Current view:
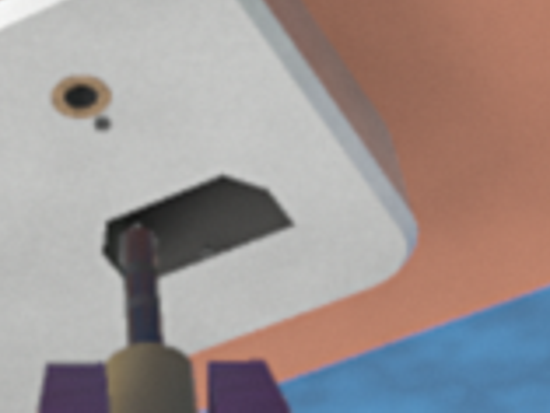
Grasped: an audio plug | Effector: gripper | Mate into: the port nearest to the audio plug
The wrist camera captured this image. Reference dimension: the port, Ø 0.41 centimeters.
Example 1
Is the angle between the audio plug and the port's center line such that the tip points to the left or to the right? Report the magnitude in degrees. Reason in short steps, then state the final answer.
Tip at [137, 234]
10 mm back along its center line: [144, 329]
If it were straight, that would be at [144, 329]
The difference has a component of 0.1 px to the left
At about 10.67 px/mm, that's 0.1 / 10.67 = 0.0 mm
Its tail end leans asin(0.0 / 10) = 0° that way
Answer: 0°

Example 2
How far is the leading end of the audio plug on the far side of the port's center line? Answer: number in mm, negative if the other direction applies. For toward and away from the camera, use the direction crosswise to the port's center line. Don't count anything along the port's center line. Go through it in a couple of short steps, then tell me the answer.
Tip at [137, 234], port at [80, 96]
Gap along the axis ≈ 17.2 mm
Pushed straight in, it lands at [126, 97]
Its miss has a component of 2.8 px further from the camera
Scale that way ≈ 6.36 px/mm
Offset = 2.8 / 6.36 = 0.4 mm
Answer: 0.4
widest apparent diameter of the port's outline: 36 px
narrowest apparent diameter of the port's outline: 26 px
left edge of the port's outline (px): [62, 97]
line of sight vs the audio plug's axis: 53°
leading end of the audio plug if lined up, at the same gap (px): [86, 234]
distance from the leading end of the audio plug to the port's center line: 5.1 mm
